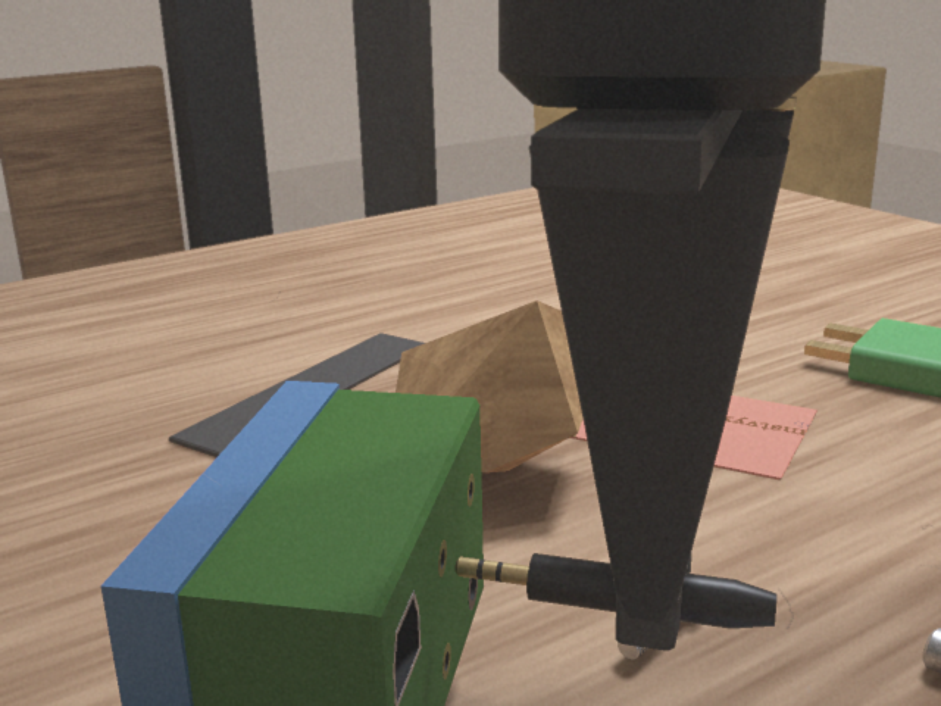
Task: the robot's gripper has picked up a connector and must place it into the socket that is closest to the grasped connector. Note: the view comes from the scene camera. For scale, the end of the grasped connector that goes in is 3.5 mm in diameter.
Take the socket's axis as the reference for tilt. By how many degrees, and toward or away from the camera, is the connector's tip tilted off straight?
5 degrees, away from the camera.
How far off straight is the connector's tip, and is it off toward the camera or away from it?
5°, away from the camera
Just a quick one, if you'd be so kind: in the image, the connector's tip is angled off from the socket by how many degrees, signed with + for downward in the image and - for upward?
-2°
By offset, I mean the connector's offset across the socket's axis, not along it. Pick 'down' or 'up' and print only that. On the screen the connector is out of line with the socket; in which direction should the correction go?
up
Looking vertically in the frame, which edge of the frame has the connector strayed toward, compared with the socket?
The bottom edge
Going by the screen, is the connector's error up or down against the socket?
The error is down on the screen.
